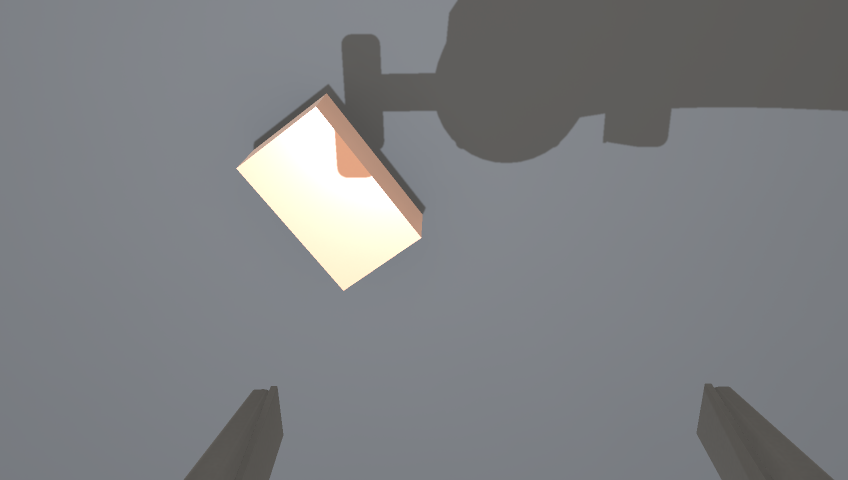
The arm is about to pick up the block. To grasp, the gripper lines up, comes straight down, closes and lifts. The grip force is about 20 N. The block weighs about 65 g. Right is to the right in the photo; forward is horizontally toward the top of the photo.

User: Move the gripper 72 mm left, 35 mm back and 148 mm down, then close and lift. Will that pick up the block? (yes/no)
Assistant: no

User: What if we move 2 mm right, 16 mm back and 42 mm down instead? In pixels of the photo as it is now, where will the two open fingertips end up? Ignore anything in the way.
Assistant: (325, 364) and (644, 362)
